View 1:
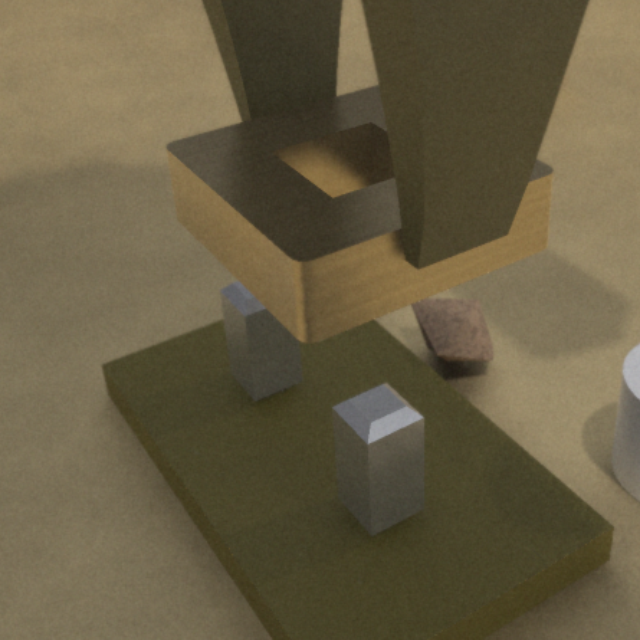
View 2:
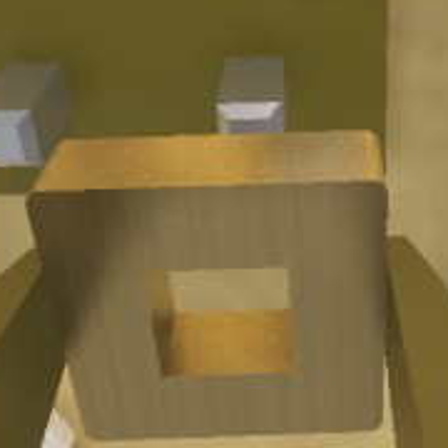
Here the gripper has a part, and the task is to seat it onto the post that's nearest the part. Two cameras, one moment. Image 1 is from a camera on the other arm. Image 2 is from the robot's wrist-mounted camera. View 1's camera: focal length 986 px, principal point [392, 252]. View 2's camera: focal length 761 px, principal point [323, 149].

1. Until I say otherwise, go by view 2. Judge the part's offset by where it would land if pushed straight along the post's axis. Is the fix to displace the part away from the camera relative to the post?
No
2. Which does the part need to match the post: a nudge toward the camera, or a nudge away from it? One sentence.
It needs a nudge toward the camera.
